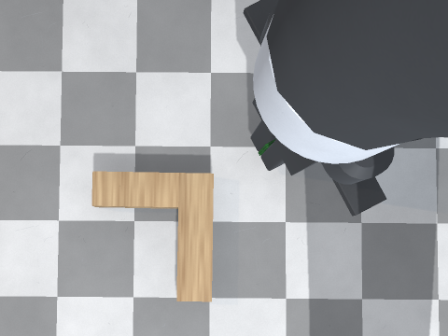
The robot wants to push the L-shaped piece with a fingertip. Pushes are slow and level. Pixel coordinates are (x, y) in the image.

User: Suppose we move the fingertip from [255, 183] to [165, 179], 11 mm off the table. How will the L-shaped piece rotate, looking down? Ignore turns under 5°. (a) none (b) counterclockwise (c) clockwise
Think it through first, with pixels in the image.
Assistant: In the image, it goes mostly left.
The center of mass is at [171, 218].
The push's line passes above the center of mass.
Pushing left, above the center of mass, turns it counterclockwise.
Answer: b
